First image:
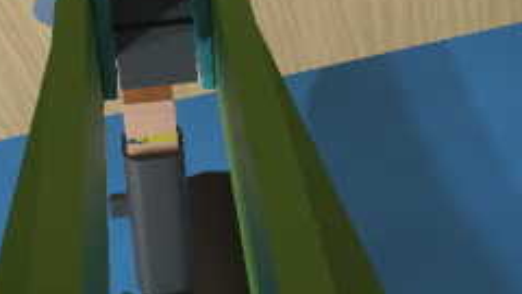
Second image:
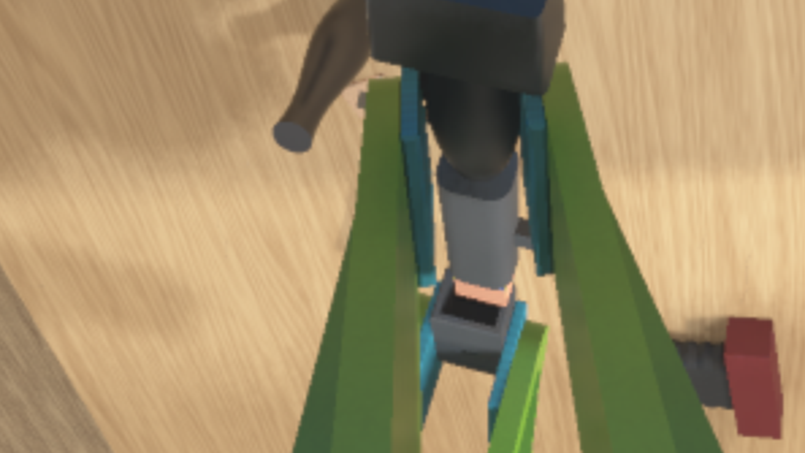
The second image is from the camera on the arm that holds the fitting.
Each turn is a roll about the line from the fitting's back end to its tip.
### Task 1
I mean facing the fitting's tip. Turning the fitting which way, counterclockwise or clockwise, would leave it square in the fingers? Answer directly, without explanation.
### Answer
Clockwise
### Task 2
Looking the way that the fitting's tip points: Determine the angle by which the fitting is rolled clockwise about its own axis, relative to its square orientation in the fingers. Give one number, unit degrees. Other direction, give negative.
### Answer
20
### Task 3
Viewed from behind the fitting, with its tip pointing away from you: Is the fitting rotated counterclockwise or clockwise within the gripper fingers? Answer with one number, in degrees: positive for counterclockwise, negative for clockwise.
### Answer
-20
